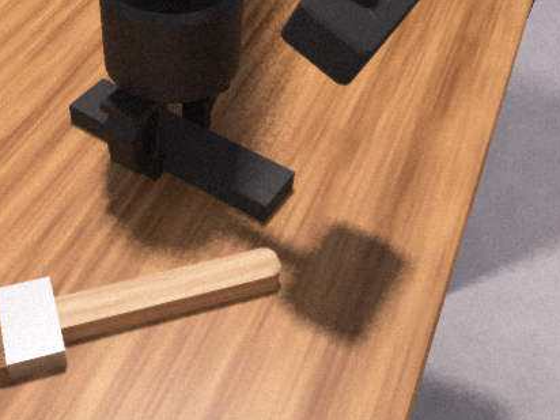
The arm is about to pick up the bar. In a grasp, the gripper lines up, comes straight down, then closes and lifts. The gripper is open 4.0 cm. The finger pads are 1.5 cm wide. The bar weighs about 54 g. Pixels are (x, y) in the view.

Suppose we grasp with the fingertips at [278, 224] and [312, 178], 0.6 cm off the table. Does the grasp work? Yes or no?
No
